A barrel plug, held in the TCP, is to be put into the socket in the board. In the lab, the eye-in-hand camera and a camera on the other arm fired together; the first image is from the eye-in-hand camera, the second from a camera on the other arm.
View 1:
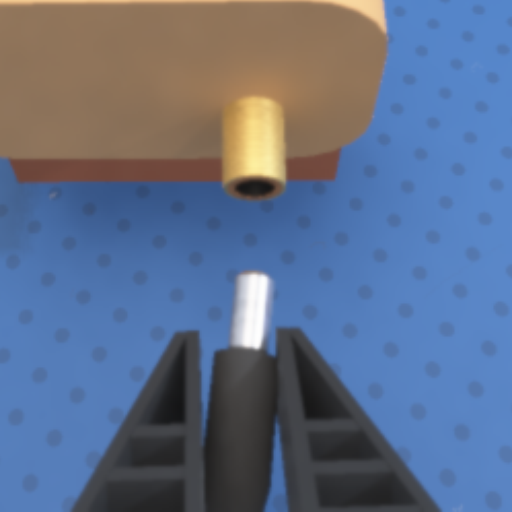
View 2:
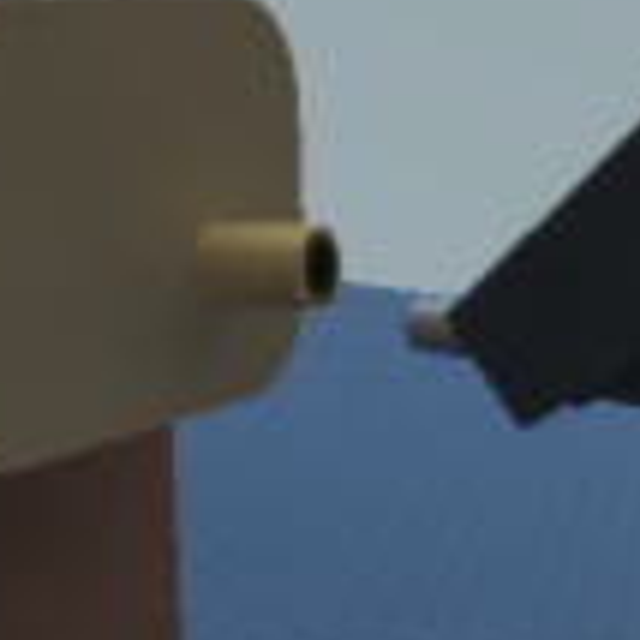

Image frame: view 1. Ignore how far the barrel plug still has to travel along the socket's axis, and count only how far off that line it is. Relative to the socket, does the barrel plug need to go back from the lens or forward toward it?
Forward toward the lens, 5.1 mm.
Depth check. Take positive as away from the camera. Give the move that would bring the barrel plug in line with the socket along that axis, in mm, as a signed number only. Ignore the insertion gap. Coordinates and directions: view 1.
-5.1
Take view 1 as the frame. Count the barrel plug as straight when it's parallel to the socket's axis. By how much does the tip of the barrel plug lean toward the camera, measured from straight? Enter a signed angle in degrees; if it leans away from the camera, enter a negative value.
3°
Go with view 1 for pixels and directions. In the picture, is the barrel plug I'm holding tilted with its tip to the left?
No
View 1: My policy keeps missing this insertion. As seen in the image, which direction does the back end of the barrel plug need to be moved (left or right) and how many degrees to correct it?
Right, 7 degrees
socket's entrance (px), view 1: (254, 188)
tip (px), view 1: (255, 274)
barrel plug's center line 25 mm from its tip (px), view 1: (235, 473)
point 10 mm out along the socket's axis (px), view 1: (256, 257)
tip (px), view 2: (414, 323)
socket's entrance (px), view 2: (320, 268)
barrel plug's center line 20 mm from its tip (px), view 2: (592, 351)
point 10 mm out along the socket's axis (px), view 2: (409, 271)
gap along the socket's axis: 10.5 mm
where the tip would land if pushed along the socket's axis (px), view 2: (321, 319)
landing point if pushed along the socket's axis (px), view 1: (253, 203)
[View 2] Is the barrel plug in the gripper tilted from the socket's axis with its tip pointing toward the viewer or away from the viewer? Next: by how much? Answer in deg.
away, 6°
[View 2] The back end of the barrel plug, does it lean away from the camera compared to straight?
No
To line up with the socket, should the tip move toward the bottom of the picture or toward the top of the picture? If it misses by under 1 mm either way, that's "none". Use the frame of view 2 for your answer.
up
